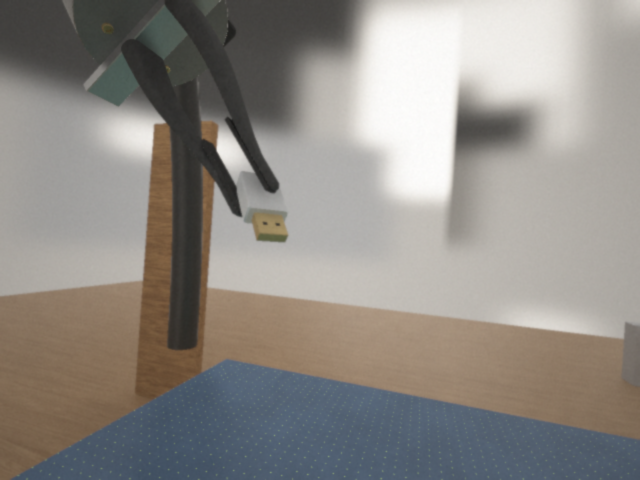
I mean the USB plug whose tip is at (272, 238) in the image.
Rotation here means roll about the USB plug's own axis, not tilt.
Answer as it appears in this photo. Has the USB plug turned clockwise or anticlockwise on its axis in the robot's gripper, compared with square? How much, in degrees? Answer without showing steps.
32° anticlockwise
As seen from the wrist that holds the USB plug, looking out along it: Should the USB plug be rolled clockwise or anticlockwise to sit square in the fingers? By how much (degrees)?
32° anticlockwise
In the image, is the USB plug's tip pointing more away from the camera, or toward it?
Toward
